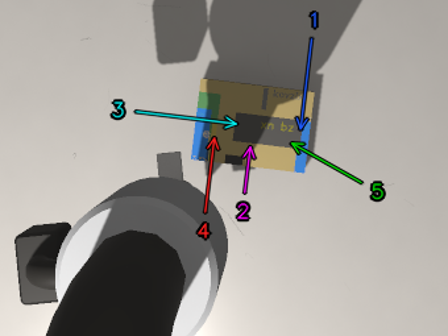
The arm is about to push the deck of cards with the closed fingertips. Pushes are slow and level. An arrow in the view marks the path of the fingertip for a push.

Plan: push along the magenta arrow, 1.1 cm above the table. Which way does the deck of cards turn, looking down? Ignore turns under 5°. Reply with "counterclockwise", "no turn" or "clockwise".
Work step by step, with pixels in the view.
The push goes from (244, 193) to (250, 147).
In the view, it goes mostly up.
The center of mass is at (253, 124).
The push's line passes through the center of mass.
Pushing up, through the center of mass, slides it with almost no turn.
Answer: no turn
